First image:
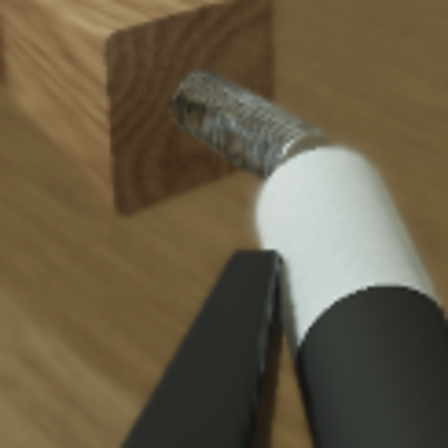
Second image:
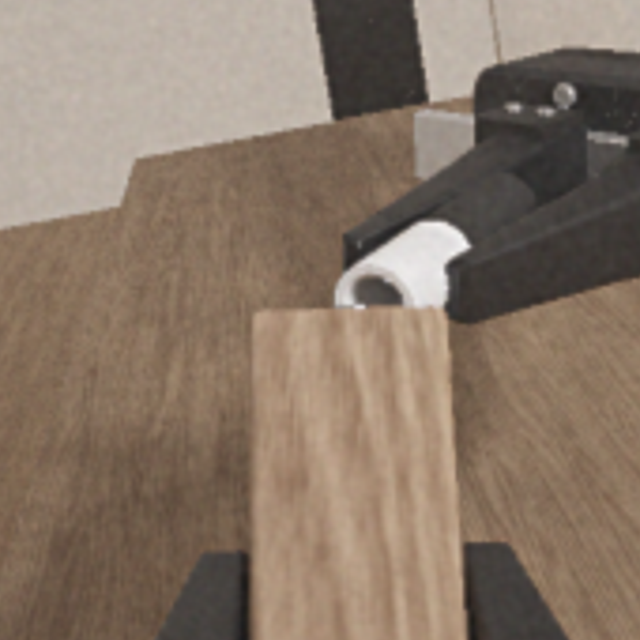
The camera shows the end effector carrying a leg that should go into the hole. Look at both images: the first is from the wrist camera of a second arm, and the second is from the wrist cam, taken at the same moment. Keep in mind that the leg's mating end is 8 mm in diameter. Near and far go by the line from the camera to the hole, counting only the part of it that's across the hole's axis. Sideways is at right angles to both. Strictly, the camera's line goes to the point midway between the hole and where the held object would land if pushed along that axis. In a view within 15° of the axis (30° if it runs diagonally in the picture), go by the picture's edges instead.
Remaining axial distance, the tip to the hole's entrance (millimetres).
8.7 mm
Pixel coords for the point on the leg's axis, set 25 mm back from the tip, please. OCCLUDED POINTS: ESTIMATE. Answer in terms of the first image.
[185, 92]
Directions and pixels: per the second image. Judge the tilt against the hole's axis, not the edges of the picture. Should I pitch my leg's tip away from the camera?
No.
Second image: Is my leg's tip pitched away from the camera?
Yes.
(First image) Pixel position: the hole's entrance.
[322, 208]
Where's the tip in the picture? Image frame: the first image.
[307, 165]
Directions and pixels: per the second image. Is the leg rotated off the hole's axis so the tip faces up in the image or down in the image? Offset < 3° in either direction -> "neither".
Up
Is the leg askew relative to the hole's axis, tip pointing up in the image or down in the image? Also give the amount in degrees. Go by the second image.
18° up
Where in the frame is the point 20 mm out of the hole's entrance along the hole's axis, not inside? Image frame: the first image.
[290, 119]
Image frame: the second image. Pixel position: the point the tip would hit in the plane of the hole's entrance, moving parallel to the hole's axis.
[374, 307]
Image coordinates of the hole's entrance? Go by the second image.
[374, 307]
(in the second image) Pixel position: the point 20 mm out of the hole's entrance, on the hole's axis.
[309, 358]
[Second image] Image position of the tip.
[348, 328]
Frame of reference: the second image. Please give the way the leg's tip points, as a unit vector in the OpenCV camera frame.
[-0.02, -0.20, 0.98]
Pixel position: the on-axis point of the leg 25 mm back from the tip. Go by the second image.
[350, 411]
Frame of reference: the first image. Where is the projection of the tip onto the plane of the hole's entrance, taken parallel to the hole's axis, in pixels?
[322, 208]
